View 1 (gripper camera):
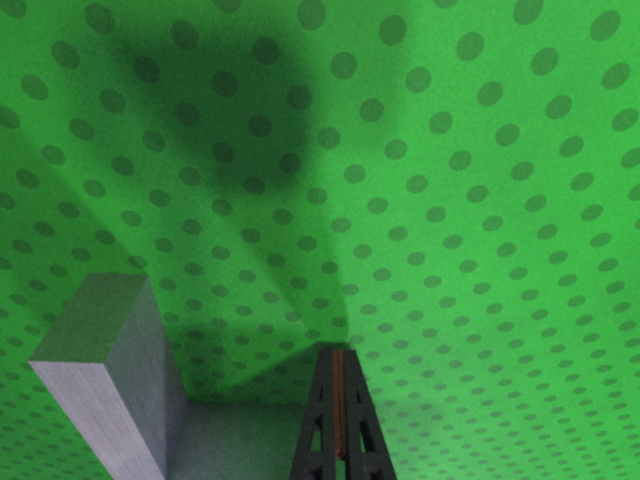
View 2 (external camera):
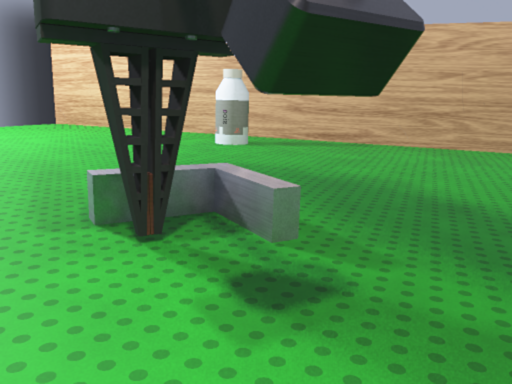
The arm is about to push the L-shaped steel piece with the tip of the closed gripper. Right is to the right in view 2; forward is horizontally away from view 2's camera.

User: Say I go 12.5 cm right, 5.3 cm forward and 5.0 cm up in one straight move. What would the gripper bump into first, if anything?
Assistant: The L-shaped steel piece
